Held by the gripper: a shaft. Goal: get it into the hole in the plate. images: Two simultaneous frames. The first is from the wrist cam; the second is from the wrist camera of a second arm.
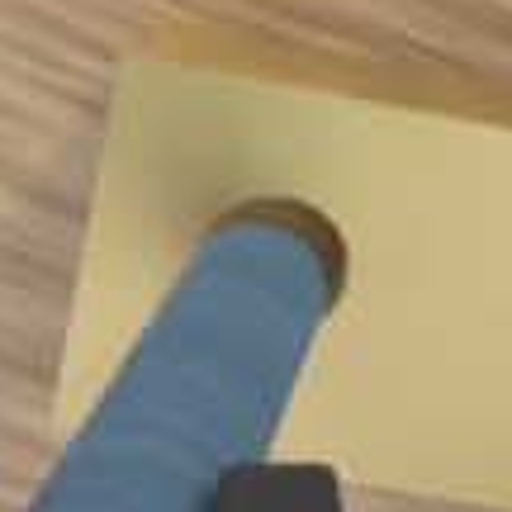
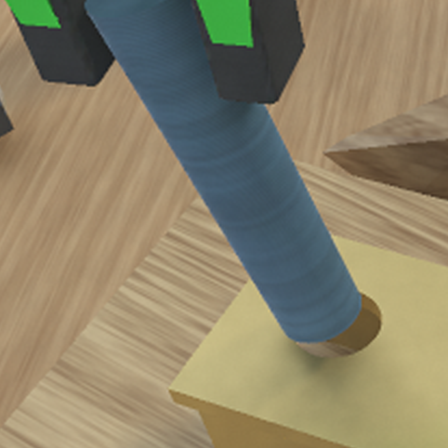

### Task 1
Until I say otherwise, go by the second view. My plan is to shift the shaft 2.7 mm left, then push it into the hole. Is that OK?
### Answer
Not yet. That move goes the wrong way. Swing the shaft's tail end 11° right and 5° towards the camera, pivoting on its tip. Shift the shaft 2.7 mm right. Then guide it straight in.
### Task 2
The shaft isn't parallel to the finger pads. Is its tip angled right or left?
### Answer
right
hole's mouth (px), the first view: (273, 268)
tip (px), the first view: (255, 289)
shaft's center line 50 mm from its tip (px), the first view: (159, 477)
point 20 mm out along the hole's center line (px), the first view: (279, 328)
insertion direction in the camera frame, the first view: [0.00, -0.33, 0.94]
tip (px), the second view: (321, 311)
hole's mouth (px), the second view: (336, 322)
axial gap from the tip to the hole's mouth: 4.7 mm
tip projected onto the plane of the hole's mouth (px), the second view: (324, 325)
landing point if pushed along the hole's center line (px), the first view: (254, 275)
